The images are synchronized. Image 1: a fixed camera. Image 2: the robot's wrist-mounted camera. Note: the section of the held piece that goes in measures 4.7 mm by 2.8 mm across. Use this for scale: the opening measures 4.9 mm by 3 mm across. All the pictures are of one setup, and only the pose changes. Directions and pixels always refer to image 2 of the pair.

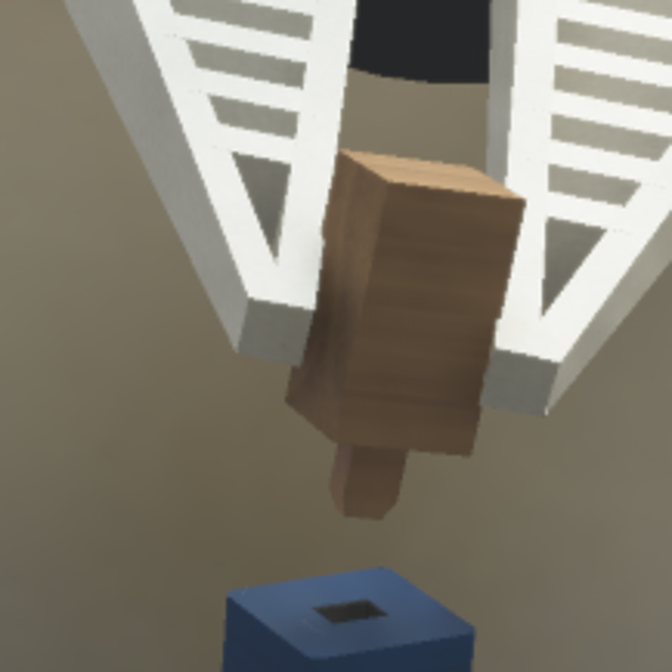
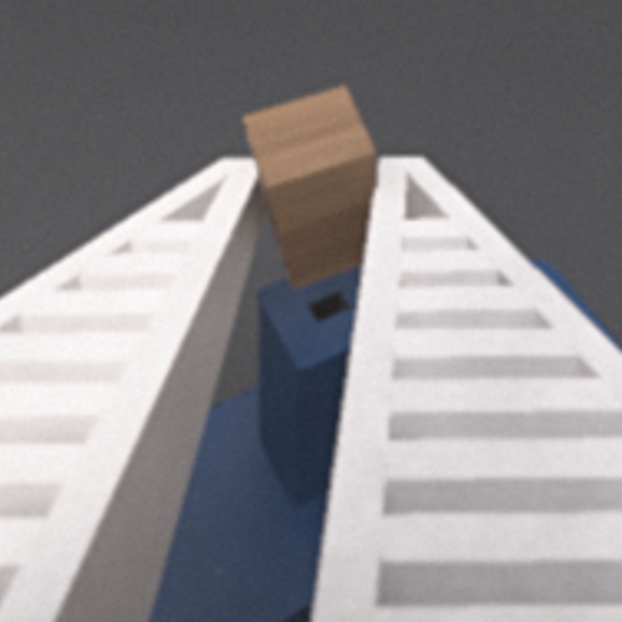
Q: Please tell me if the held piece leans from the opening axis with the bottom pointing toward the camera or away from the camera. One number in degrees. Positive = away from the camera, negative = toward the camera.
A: +5
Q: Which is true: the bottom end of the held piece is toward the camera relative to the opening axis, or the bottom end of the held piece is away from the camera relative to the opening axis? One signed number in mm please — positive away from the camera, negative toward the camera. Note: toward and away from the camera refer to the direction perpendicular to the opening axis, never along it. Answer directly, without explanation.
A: +0.1
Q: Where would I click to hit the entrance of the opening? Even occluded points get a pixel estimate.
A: x=329, y=306

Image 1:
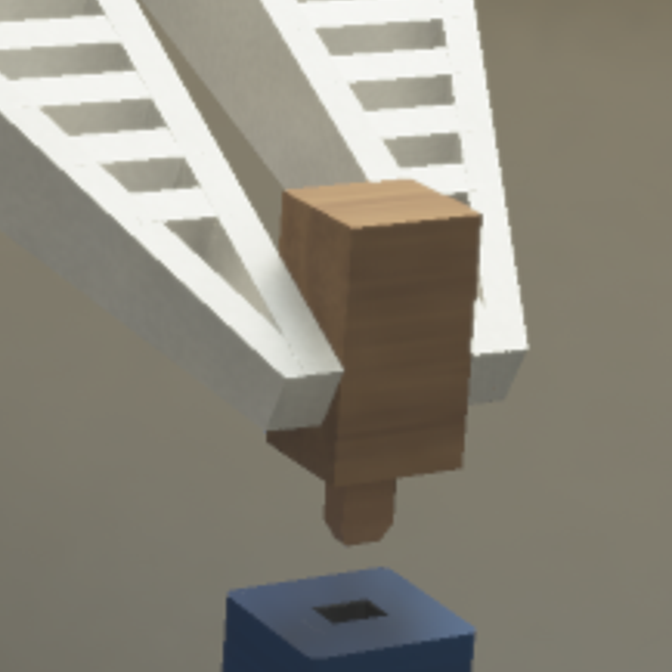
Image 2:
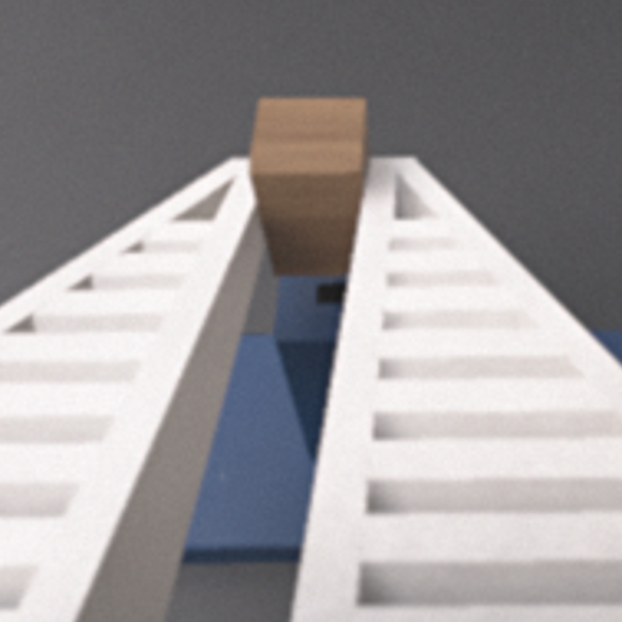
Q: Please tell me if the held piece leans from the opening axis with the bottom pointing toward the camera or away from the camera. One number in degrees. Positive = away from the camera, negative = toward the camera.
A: 0
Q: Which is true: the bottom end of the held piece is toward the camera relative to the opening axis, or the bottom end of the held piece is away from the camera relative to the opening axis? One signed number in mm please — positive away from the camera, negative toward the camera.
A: 0.0
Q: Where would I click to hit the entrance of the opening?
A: x=335, y=293

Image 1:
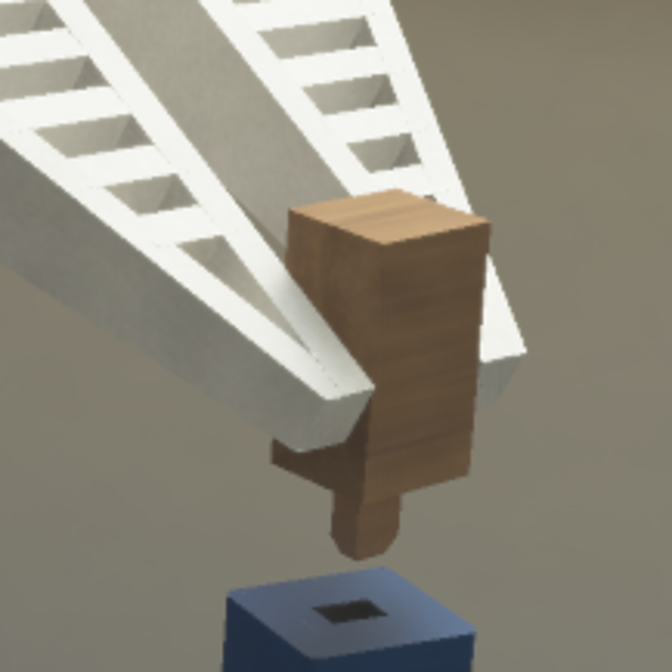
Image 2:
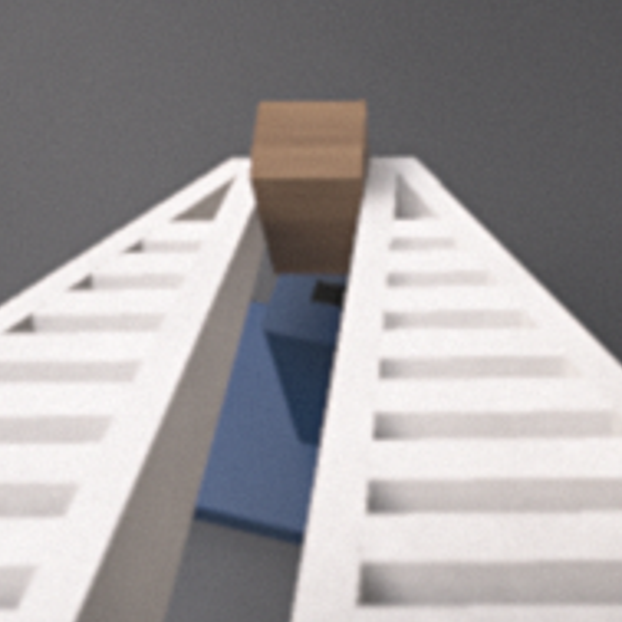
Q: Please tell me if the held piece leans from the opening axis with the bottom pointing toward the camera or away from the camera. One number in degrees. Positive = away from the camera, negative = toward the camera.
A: 0
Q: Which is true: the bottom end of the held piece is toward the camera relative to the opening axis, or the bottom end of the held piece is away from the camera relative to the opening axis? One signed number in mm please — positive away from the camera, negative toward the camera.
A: +1.0
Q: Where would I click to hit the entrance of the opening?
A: x=331, y=294

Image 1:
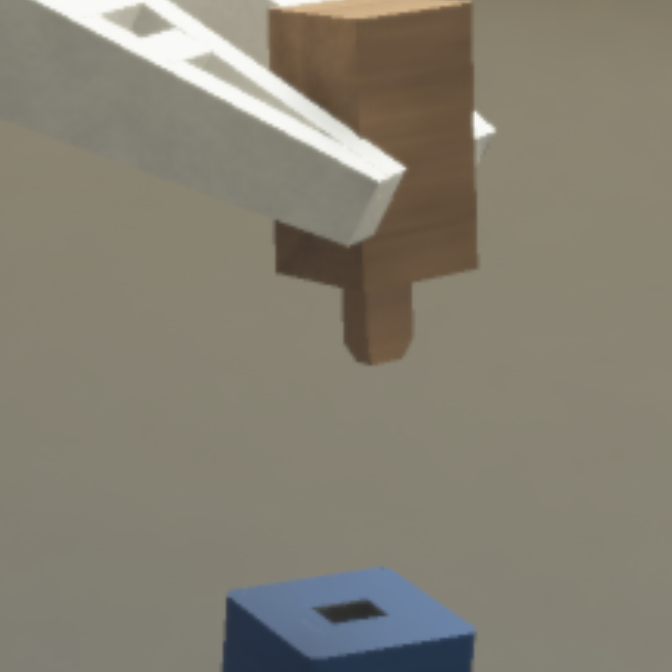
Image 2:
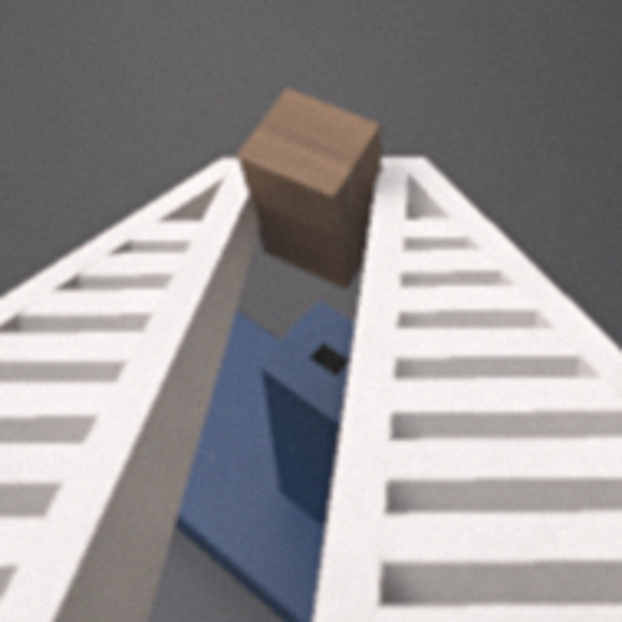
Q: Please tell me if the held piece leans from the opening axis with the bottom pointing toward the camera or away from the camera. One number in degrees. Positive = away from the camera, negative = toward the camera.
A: +7
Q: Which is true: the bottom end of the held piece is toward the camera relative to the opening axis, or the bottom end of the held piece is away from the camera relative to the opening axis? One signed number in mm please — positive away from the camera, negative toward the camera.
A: +0.9
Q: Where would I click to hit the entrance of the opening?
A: x=329, y=359

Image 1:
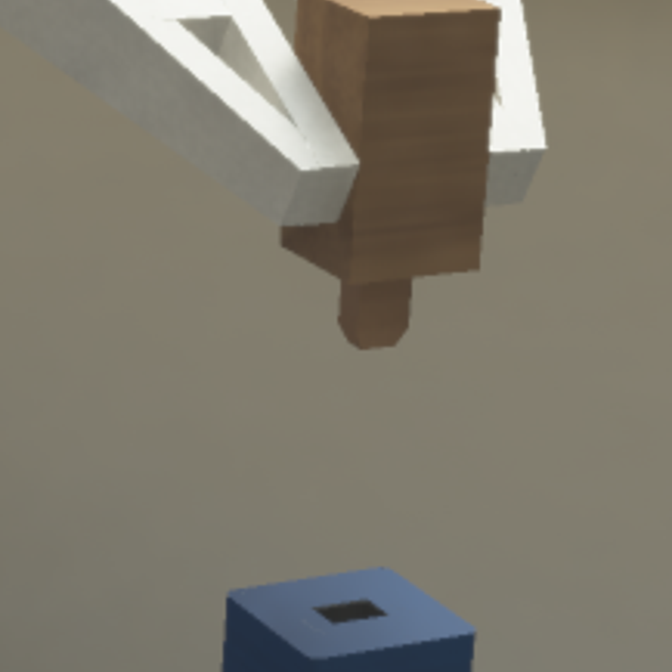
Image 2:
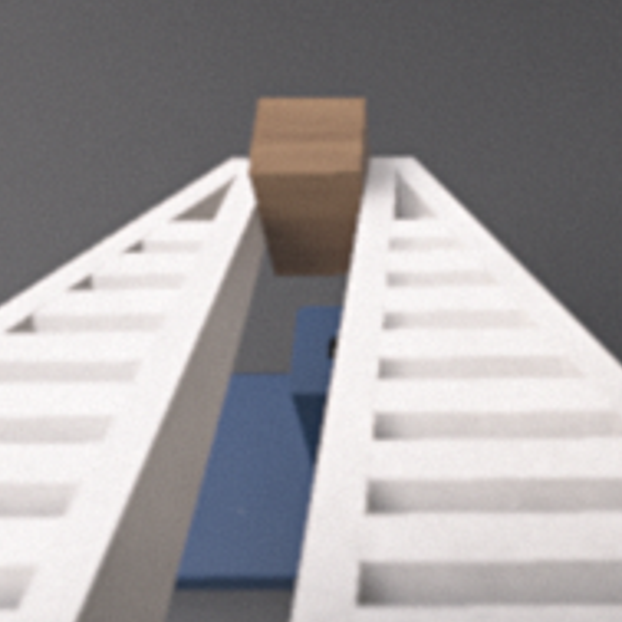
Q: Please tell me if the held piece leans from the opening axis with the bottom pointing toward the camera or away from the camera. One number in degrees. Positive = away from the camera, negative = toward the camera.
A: 0
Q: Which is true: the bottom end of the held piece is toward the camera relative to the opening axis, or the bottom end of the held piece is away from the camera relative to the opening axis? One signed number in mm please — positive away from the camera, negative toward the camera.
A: 0.0
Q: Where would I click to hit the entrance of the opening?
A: x=345, y=348
